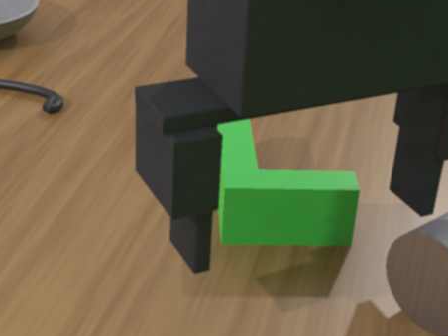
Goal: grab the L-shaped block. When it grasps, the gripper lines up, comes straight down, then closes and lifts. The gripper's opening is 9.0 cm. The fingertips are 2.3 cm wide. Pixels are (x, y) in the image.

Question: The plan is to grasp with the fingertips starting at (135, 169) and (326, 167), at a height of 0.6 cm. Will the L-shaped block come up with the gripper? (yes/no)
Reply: yes
